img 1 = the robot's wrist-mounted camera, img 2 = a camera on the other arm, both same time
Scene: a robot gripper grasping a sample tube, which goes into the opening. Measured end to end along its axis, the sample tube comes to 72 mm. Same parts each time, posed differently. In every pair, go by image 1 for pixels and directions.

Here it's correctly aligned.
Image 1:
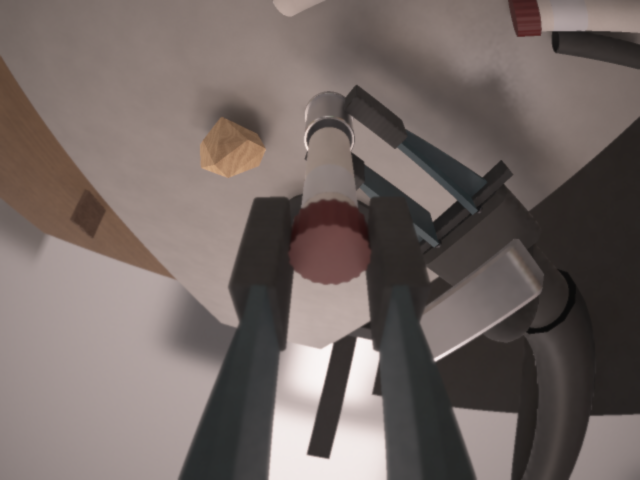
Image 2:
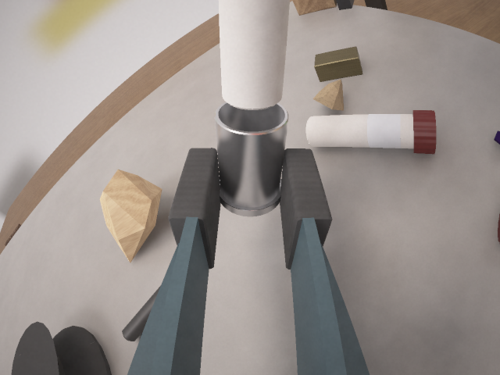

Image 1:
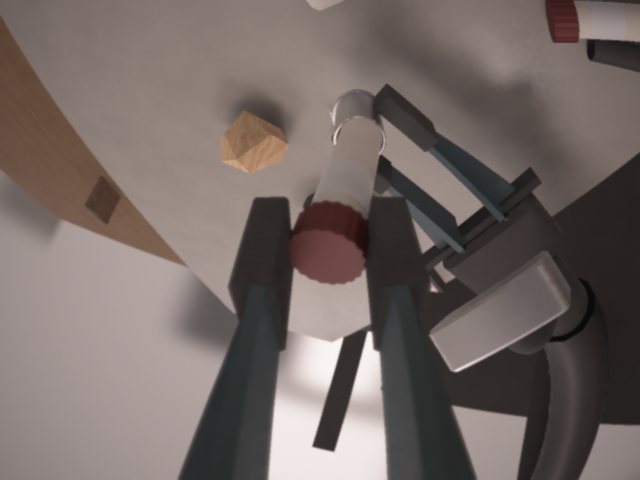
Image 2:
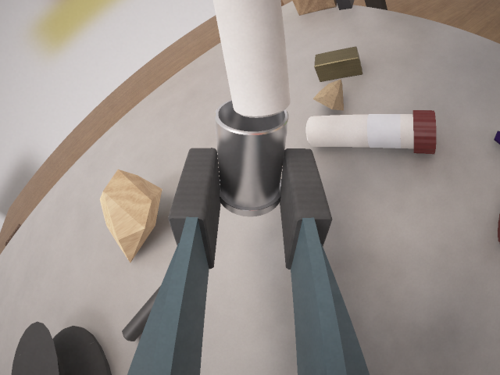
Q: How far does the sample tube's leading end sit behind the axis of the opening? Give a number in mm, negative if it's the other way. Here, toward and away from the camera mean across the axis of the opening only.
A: -4
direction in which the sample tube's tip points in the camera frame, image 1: [0.24, -0.71, 0.67]
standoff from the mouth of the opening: 2 mm

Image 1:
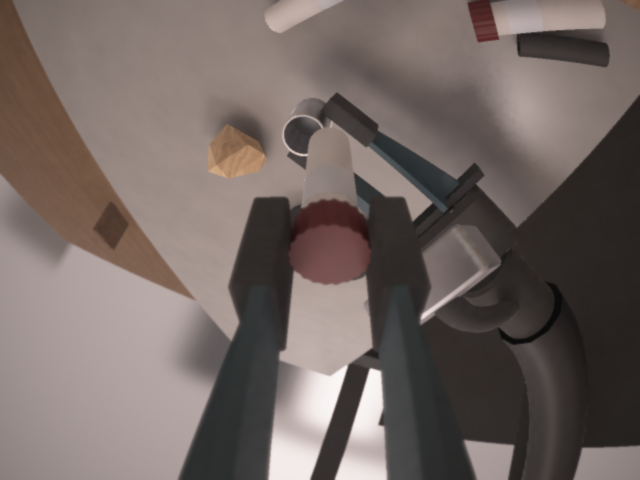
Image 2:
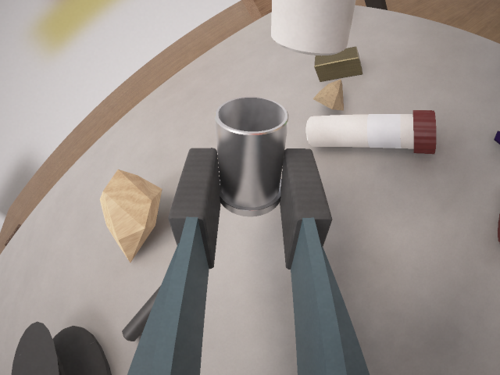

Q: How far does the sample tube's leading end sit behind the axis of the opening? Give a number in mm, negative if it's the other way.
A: -10
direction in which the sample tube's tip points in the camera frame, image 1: [0.03, -0.65, 0.76]
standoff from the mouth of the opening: 27 mm

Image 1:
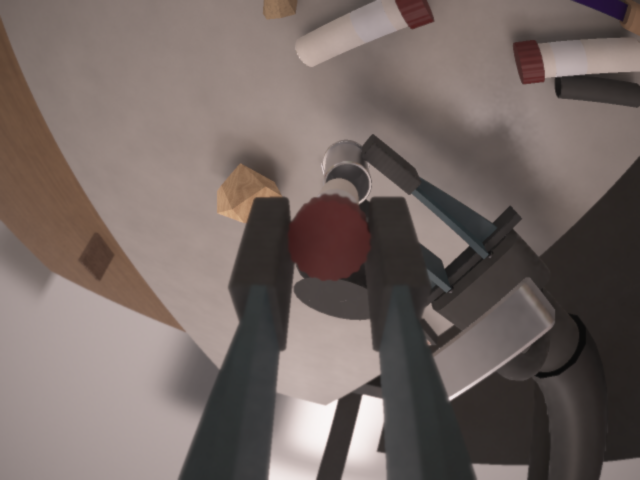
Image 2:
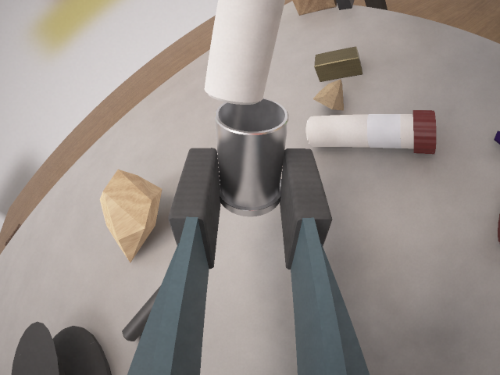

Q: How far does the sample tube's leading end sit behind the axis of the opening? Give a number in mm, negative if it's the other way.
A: +4
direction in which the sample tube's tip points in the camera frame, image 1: [0.10, -0.29, 0.95]
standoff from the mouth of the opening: 6 mm

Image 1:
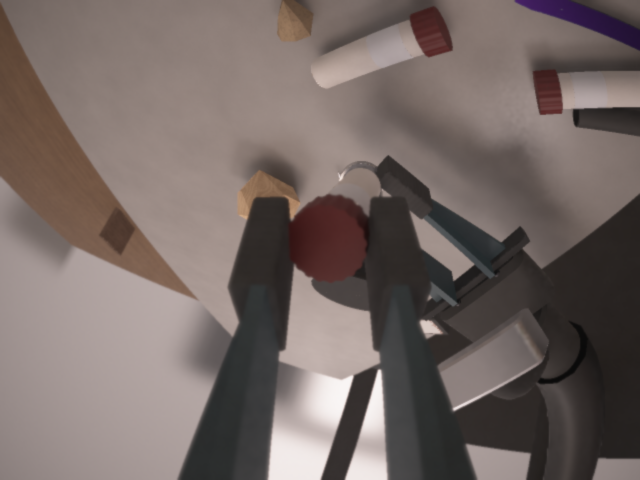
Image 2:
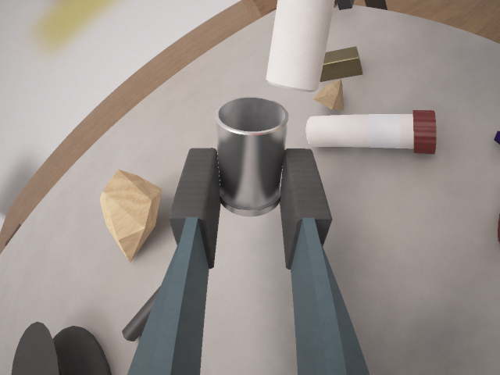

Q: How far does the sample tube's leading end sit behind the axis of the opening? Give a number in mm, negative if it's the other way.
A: -18
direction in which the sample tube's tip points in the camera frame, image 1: [0.26, -0.36, 0.90]
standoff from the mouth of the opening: 5 mm
